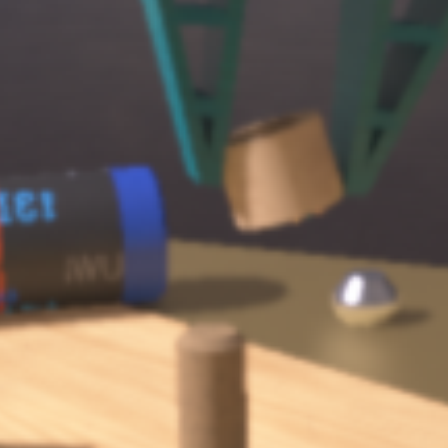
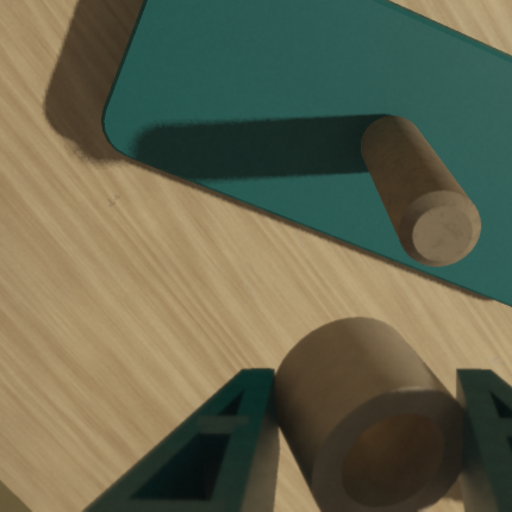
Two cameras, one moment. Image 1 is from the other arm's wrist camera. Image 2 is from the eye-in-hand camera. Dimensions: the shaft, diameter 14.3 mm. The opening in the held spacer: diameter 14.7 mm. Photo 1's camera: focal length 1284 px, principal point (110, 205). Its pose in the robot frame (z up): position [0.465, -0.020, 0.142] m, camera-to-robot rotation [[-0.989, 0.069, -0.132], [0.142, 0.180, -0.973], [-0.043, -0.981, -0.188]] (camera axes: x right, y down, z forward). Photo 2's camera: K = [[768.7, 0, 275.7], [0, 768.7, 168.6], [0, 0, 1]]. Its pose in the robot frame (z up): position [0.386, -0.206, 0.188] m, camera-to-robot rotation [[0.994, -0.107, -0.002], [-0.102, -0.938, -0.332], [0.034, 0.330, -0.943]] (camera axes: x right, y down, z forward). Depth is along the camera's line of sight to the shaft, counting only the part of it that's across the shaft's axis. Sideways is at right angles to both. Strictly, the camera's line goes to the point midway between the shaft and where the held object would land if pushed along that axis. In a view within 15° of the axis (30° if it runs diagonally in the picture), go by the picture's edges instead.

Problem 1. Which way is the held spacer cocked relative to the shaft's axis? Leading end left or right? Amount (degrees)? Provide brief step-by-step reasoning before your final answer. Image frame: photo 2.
Leading end at (342, 382)
10 mm back along its center line: (369, 424)
If it were straight, that would be at (350, 425)
The difference has a component of 17.9 px right
At about 7.21 px/mm, that's 17.9 / 7.21 = 2.5 mm
Its back end leans asin(2.5 / 10) = 14° that way, so its leading end points left
Final answer: 14 deg left
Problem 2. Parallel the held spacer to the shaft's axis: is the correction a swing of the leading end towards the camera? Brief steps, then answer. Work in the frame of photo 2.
Leading end at (342, 382)
10 mm back along its center line: (369, 424)
If it were straight, that would be at (350, 425)
The difference has a component of 7.3 px away from the camera
At about 6.05 px/mm, that's 7.3 / 6.05 = 1.2 mm
Its back end leans asin(1.2 / 10) = 7° that way, so its leading end points towards the camera
Final answer: No
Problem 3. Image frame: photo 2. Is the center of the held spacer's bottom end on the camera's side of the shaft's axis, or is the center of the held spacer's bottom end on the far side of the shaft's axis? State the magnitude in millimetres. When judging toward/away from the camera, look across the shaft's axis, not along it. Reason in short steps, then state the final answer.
Photo 2: leading end at (342, 382), shaft at (442, 234)
Photo 1: leading end at (290, 209), shaft at (210, 331)
Let g be the gap along the axis, d the offset away from photo 2's camera, and s the offset to the right in photo 2
s ≈ -23.0 mm
In photo 2 it looks 12.1 mm out along the axis: 0.47 g + 0.87 d + 0.16 s = 12.1
In photo 1 it looks 24.6 mm out along the axis: 0.96 g + 0.25 d - 0.13 s = 24.6
Solving: g = 20.7 mm, d = 7.0 mm
Final answer: 7.0 mm to the far side
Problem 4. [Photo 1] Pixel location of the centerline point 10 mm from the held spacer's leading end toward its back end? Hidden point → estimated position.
(276, 163)
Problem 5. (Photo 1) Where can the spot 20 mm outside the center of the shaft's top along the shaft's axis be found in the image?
(207, 232)
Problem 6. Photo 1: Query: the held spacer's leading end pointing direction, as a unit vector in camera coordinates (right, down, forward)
[0.32, 0.93, 0.16]
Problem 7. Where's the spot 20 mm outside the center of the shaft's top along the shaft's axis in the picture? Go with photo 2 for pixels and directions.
(475, 290)
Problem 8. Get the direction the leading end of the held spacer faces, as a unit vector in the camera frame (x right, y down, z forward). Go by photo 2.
[-0.31, -0.34, 0.89]
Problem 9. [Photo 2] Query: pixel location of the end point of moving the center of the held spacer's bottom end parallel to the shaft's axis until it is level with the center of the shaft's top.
(328, 312)
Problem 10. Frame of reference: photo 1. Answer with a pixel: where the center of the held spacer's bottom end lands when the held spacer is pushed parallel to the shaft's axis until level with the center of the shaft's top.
(292, 306)
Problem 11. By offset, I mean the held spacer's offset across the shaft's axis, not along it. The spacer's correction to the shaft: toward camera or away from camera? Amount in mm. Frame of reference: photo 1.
Toward camera, 17.3 mm.
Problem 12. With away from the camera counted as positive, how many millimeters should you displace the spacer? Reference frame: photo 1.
-17.3 mm
